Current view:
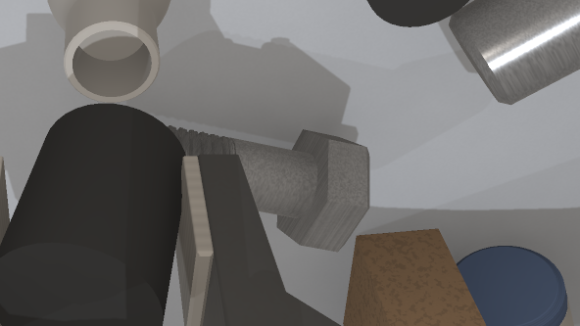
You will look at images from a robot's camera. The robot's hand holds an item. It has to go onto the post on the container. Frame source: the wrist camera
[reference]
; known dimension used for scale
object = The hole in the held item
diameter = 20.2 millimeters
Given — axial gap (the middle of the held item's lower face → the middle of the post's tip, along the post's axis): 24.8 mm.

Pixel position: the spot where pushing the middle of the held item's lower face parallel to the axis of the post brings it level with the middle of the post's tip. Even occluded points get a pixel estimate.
(111, 80)
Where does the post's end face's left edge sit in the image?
(63, 66)
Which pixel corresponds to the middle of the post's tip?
(111, 64)
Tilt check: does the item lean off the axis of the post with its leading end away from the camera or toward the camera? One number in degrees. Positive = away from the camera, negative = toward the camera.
2
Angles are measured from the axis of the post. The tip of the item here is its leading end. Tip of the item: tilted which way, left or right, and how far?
12° to the right
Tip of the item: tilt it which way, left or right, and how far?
12° to the left
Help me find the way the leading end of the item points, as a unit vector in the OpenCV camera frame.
[0.20, -0.62, 0.76]
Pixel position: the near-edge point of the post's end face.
(110, 22)
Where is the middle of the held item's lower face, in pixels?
(114, 163)
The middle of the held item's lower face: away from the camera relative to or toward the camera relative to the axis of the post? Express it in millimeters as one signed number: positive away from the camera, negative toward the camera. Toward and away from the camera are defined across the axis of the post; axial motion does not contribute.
3.6
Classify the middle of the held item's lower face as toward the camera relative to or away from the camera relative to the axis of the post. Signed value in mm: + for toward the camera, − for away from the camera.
-3.6
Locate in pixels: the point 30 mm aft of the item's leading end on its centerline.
(75, 297)
